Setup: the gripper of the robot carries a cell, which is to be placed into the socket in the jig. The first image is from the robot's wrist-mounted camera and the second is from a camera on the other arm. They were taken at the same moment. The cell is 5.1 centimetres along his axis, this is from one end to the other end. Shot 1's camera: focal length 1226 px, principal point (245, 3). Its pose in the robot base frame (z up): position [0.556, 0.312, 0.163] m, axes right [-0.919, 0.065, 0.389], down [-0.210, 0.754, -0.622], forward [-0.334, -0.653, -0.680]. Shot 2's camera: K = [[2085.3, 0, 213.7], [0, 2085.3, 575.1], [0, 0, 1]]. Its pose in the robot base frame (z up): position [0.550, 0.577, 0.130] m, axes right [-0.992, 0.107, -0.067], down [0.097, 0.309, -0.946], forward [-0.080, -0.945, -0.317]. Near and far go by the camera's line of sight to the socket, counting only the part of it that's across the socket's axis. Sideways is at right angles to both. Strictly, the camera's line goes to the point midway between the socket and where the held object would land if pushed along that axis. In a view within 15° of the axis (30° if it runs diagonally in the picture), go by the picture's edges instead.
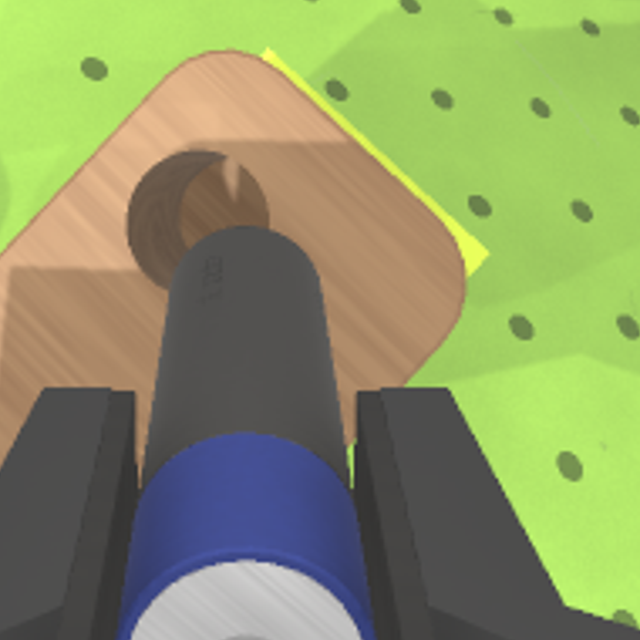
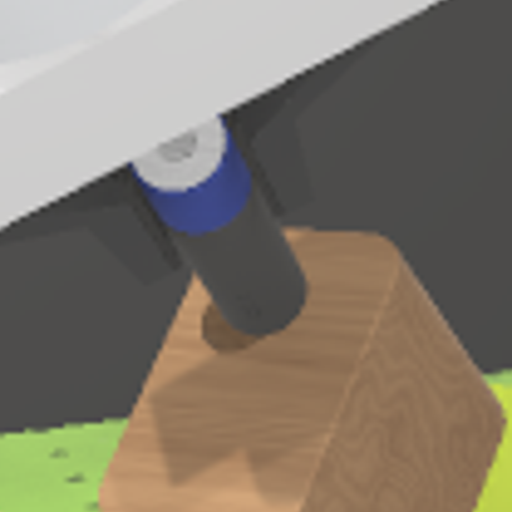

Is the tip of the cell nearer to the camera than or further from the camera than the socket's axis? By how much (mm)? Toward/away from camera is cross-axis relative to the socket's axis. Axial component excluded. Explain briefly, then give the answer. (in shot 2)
Leading end at (263, 294), socket at (241, 313)
Gap along the axis ≈ 7.5 mm
Pushed straight in, it lands at (284, 321)
Its miss has a component of 33.1 px nearer to the camera
Scale that way ≈ 4.41 px/mm
Offset = 33.1 / 4.41 = 7.5 mm
Answer: nearer, 7.5 mm

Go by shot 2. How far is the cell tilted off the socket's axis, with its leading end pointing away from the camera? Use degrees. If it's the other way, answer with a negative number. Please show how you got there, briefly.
If it were straight, the cell would be seen about 46° from end-on
It's seen about 27° from end-on
Its rear end leans 46 - 27 = 19° nearer to the camera, so its leading end points further from the camera
Answer: 19

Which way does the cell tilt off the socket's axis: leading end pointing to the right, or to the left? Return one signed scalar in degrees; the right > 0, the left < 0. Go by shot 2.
-4

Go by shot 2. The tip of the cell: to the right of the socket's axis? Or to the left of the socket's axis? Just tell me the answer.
right
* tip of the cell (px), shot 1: (245, 297)
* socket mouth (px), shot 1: (197, 223)
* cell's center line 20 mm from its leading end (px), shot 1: (245, 400)
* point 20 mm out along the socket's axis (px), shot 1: (159, 229)
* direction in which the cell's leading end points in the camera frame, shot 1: [0.00, -0.16, 0.99]
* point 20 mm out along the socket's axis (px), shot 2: (182, 240)
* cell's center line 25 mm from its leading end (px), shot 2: (224, 225)
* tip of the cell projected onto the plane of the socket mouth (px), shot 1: (255, 290)

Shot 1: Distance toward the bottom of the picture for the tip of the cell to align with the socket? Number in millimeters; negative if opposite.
-6.6

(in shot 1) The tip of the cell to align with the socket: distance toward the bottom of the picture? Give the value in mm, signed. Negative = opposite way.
-6.6
